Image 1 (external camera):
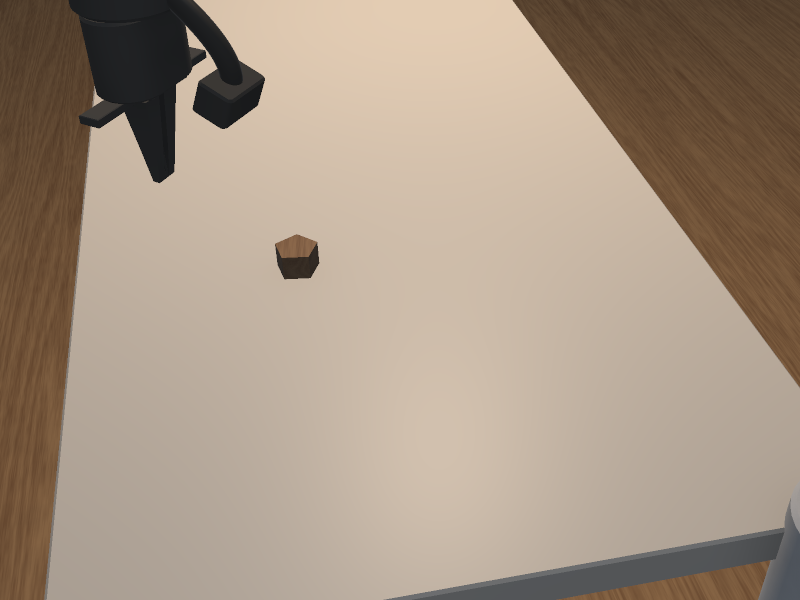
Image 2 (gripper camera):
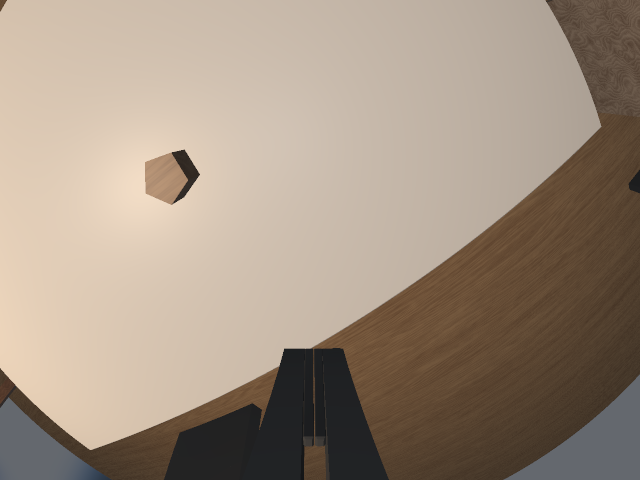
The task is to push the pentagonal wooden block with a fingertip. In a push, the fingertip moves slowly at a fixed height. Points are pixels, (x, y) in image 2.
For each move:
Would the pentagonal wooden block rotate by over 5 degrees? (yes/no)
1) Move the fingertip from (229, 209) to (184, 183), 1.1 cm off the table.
no
